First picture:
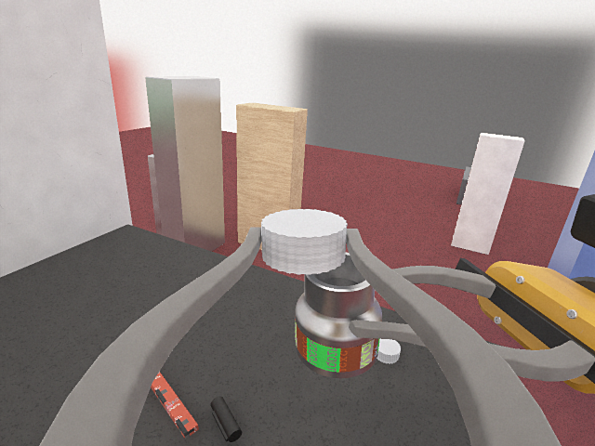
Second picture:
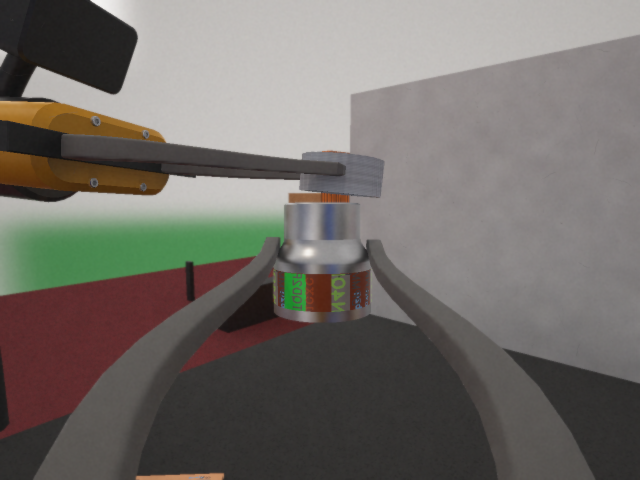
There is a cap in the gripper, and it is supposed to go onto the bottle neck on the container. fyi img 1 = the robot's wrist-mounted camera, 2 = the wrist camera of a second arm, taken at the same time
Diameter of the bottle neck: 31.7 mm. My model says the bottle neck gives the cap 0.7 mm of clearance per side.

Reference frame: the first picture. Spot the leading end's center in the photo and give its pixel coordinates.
x=303, y=255

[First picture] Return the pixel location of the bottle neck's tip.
x=340, y=269

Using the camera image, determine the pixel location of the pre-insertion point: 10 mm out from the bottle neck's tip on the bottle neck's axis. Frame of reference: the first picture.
x=341, y=249

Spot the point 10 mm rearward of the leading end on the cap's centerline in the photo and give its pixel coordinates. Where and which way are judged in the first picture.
x=303, y=234

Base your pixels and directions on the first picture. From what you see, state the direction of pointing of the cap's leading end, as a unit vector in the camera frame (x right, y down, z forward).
[-0.01, 0.94, 0.33]

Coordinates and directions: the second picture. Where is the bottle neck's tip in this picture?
x=322, y=203

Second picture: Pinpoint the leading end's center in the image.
x=339, y=193

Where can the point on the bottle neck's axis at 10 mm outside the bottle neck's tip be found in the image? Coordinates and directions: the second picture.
x=322, y=179

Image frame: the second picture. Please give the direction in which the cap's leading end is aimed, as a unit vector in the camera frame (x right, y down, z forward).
[-0.10, 0.99, 0.10]

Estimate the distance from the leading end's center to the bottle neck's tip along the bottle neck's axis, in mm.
5.0

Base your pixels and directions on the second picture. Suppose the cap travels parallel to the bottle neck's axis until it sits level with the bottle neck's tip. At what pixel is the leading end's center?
x=339, y=204

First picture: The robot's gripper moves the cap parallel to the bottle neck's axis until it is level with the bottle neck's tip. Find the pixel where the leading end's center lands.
x=303, y=264

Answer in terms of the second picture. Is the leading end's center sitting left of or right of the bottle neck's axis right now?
Right

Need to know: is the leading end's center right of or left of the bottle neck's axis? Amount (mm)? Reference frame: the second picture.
7.5 mm right

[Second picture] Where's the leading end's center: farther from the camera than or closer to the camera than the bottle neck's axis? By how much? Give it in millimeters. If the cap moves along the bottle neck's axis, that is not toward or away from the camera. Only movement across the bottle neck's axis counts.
14.9 mm farther

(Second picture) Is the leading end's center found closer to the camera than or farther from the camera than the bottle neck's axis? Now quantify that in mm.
14.9 mm farther

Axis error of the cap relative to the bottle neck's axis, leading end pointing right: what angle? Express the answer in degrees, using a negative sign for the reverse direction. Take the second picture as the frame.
-6

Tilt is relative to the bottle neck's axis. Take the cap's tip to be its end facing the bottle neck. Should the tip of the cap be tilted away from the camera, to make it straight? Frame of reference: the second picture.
No

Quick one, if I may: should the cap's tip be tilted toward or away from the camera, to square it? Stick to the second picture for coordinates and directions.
Toward
